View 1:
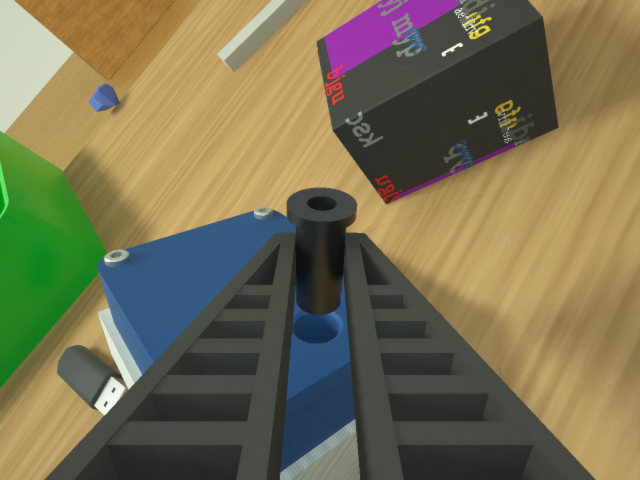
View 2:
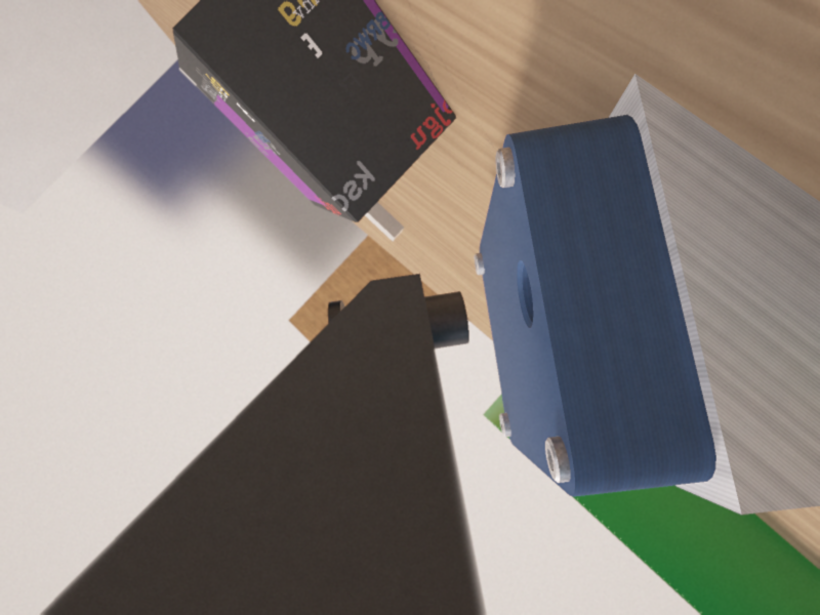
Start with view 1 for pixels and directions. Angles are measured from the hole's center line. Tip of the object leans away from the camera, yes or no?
Yes

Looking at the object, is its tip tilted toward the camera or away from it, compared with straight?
away

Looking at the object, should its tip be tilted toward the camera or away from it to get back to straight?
toward

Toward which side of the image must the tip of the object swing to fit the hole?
Right

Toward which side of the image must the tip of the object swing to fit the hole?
Right

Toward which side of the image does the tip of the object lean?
Left

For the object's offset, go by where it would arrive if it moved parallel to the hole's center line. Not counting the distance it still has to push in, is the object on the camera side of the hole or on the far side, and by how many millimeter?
On the camera side, 5.9 mm.
